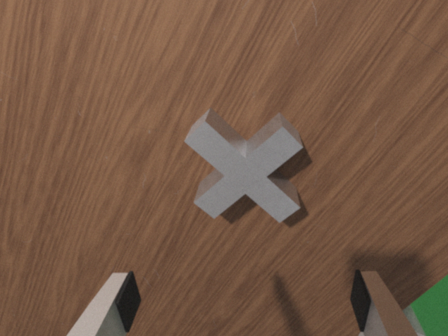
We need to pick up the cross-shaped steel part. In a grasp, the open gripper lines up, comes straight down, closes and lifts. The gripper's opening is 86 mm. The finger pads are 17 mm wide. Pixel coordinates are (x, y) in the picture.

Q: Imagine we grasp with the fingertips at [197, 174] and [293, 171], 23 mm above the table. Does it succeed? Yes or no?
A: Yes
